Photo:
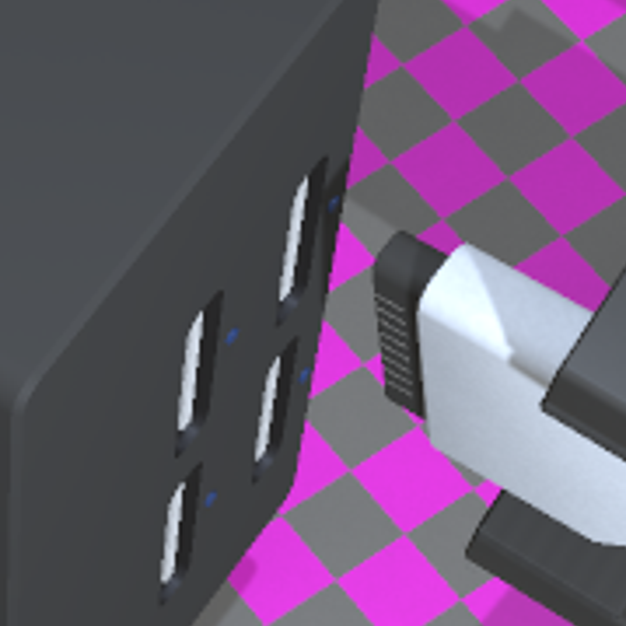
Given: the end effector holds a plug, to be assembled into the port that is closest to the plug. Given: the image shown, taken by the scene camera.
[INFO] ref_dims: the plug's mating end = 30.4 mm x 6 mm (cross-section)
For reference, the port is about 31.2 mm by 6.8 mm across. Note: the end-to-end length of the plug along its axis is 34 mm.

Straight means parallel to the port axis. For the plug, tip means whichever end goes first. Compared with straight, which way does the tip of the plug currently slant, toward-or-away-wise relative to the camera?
Away from the camera
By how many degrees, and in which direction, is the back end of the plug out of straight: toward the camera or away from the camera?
8.1°, toward the camera
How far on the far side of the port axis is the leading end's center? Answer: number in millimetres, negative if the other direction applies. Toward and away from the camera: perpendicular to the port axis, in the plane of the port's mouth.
0
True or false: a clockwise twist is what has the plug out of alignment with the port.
False
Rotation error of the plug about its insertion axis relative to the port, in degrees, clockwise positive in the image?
-4.1
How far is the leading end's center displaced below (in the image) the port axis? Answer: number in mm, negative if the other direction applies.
+2
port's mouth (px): [301, 243]
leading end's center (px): [393, 315]
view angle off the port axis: 77.5°
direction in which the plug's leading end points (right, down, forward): [-0.75, -0.47, 0.47]
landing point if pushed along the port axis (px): [293, 256]
